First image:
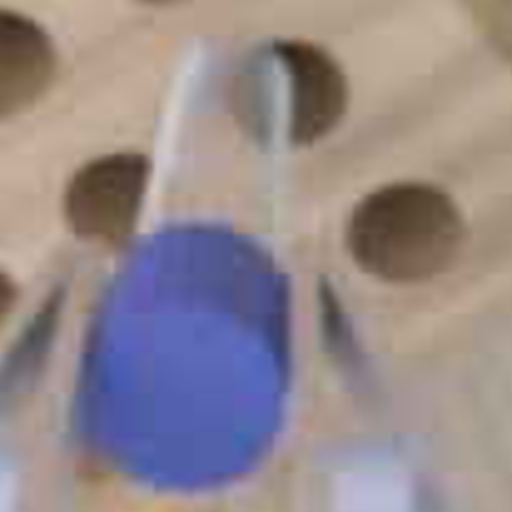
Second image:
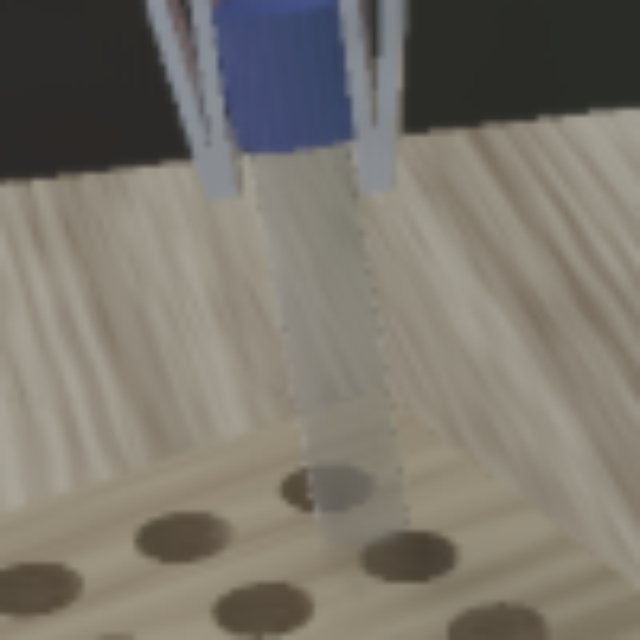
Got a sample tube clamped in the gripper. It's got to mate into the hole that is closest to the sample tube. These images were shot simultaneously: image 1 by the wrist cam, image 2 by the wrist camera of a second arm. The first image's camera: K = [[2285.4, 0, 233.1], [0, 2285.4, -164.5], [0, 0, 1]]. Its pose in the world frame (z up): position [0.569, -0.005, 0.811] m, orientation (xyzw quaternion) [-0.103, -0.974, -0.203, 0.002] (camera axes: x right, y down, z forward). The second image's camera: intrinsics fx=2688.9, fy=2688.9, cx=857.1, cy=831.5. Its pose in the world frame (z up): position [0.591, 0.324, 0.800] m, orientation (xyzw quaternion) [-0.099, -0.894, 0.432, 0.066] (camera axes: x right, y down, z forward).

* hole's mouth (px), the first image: (287, 95)
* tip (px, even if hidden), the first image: (232, 88)
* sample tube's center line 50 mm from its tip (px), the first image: (187, 380)
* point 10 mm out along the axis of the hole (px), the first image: (296, 160)
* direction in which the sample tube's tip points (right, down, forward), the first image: [0.05, -0.23, 0.97]
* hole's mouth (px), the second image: (409, 556)
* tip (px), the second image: (365, 530)
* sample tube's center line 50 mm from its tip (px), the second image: (280, 32)
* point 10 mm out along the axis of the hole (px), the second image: (402, 471)
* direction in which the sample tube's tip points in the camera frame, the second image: [0.07, 0.88, 0.48]
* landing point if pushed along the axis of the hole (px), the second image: (367, 547)
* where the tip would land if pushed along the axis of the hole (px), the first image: (231, 76)
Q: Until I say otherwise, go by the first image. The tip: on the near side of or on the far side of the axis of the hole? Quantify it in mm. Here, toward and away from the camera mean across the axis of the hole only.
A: near side, 2.3 mm
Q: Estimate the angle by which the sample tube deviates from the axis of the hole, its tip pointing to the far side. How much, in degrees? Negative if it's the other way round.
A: 10
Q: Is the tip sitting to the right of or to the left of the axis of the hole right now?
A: left
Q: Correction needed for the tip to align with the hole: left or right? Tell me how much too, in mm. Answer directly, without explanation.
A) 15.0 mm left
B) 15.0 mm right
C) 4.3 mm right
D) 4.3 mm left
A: C
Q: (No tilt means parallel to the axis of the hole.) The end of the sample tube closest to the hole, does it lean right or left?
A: It leans right.
